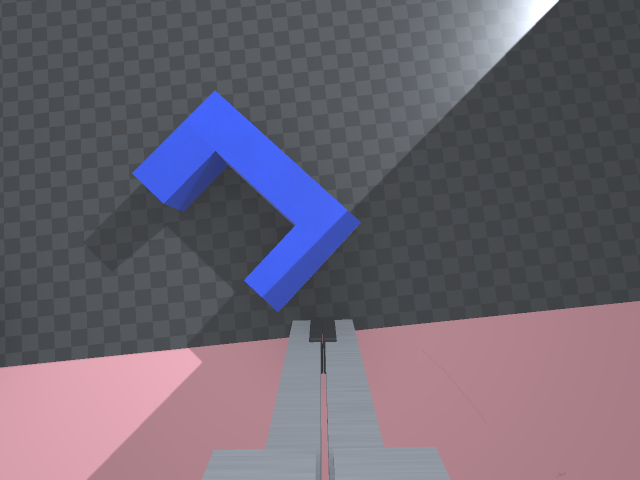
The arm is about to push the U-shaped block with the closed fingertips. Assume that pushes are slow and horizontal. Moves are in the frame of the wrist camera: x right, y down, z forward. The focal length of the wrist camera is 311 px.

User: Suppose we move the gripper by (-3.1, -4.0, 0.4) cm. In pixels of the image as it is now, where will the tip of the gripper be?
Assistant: (259, 247)

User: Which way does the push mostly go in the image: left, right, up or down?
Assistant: up

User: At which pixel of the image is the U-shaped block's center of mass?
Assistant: (258, 194)

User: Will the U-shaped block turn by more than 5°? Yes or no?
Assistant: Yes

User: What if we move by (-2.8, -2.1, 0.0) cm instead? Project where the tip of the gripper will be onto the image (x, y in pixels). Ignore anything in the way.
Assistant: (265, 287)
